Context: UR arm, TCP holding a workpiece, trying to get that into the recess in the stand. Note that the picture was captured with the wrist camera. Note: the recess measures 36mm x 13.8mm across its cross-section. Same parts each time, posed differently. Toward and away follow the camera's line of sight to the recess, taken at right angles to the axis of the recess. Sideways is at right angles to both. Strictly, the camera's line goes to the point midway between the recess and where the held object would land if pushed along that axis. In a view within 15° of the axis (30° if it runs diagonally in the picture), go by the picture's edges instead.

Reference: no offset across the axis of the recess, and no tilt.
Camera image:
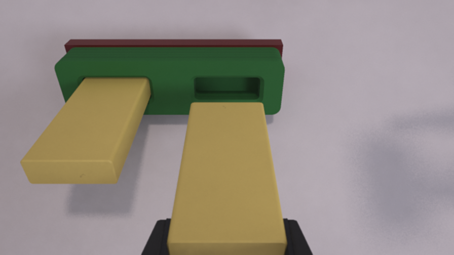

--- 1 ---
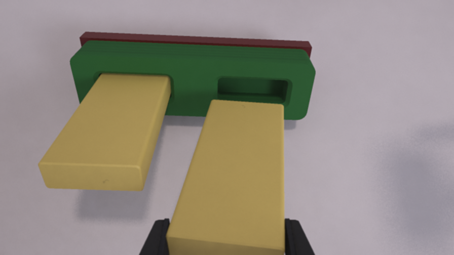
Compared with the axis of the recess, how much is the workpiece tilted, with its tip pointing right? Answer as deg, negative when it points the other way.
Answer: 8
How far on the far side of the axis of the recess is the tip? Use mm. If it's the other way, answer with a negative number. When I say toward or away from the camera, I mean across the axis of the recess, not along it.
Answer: 2.5
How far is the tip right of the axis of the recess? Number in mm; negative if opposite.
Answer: -3.9
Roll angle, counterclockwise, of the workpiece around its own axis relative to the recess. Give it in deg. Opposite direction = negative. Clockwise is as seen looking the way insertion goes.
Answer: 3
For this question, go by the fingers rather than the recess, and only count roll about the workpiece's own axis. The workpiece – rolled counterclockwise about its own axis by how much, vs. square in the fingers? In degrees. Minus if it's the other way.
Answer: 0
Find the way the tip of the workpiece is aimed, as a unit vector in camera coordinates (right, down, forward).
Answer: [0.13, -0.58, 0.81]

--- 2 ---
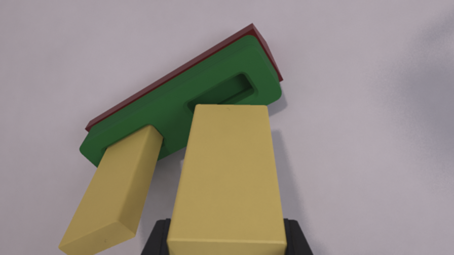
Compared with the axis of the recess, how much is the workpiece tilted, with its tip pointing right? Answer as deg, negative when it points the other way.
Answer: 1
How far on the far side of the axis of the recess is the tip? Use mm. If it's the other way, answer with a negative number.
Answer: -0.6
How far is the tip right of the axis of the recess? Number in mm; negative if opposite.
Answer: 5.9
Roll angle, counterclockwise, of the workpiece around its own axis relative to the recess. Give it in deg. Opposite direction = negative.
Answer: -32
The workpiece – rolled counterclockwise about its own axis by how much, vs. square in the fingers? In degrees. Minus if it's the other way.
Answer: 0
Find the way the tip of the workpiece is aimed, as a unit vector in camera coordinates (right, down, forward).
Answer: [0.03, -0.56, 0.83]

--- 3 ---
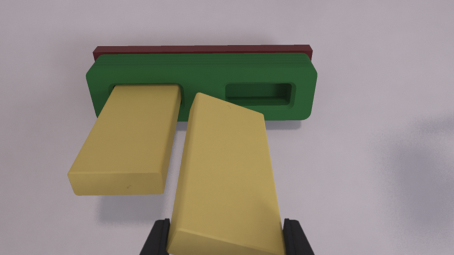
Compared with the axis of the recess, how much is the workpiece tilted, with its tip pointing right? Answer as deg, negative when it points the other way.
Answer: 1
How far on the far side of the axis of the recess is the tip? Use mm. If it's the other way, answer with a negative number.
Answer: -4.8
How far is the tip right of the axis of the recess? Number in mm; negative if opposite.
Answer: -17.0
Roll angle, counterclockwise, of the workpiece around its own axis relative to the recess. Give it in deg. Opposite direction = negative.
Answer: -21
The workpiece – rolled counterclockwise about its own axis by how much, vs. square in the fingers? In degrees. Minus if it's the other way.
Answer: -21
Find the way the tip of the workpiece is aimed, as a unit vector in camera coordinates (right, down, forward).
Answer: [0.00, -0.57, 0.82]

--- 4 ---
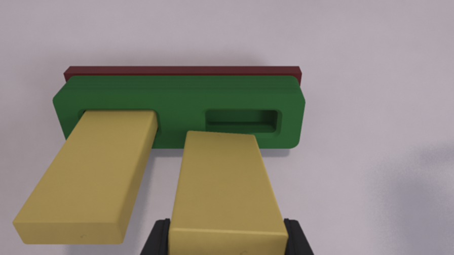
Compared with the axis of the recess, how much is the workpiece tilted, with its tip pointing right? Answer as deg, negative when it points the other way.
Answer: -3
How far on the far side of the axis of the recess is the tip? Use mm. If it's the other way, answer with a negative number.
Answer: 10.7
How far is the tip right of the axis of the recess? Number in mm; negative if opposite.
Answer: -10.6
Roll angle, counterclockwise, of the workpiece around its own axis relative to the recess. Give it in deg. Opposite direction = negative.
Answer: -5
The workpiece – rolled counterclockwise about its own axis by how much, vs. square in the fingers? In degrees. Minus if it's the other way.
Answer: -5
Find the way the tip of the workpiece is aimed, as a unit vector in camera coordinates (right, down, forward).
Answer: [-0.05, -0.35, 0.94]

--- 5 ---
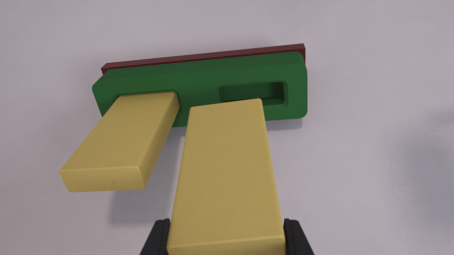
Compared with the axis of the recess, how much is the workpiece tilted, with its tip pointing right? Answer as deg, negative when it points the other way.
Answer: -5
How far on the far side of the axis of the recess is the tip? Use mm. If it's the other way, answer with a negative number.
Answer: -2.3
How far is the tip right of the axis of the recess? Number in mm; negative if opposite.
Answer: -11.7
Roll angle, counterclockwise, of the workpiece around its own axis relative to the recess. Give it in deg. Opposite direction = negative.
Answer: 1
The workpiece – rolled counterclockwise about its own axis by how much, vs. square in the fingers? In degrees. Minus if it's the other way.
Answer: 9
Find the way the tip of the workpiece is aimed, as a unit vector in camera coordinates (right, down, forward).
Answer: [0.00, -0.57, 0.82]

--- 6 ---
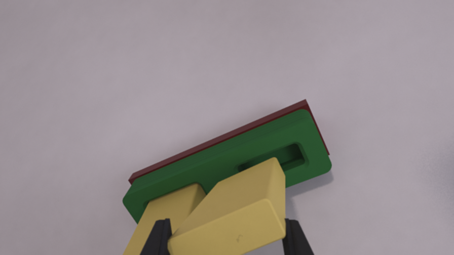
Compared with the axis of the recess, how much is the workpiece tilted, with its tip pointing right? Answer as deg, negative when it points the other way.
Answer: 4
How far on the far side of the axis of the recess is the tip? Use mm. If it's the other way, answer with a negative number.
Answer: 1.9
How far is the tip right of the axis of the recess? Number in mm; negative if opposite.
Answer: -11.1
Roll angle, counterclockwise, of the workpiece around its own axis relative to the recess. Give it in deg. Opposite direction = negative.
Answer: 2
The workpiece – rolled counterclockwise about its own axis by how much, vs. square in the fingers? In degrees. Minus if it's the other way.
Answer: 26
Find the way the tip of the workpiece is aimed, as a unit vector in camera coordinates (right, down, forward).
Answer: [0.17, -0.06, 0.98]

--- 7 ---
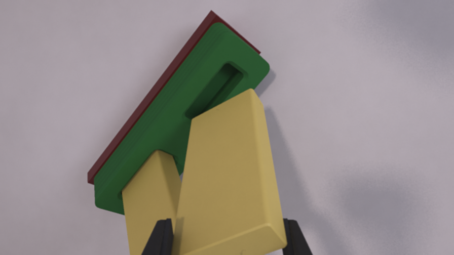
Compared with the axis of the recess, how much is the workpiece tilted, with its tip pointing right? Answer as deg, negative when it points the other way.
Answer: 17
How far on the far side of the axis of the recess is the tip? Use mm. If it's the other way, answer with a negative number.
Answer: 2.2
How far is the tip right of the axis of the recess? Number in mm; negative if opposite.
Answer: 0.7
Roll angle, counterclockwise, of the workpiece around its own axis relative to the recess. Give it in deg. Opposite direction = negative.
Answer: -16
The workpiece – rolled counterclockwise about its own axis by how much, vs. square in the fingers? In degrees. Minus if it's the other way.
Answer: 31
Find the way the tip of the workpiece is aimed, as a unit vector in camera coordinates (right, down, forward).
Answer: [0.00, -0.57, 0.82]
